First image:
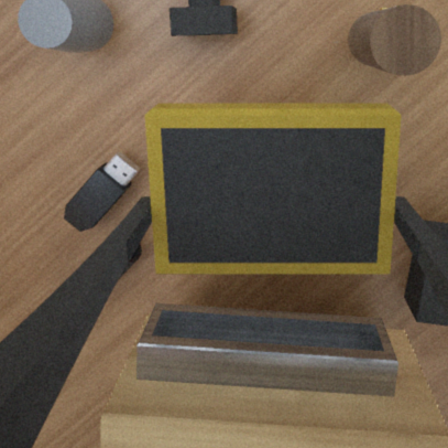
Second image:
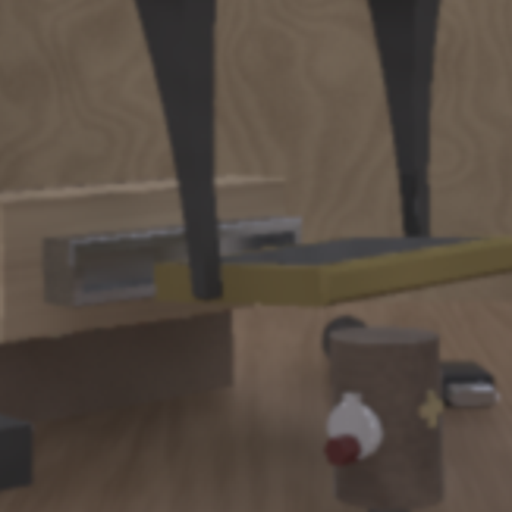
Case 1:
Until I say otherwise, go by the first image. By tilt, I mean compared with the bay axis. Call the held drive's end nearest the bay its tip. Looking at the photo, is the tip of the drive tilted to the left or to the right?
To the right.
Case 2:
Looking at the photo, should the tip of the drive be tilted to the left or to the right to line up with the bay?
To the left.
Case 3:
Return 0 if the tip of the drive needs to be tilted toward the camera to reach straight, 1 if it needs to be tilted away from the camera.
0
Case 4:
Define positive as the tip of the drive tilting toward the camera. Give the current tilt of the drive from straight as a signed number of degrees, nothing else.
-4
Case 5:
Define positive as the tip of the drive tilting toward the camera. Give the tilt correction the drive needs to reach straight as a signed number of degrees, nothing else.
4
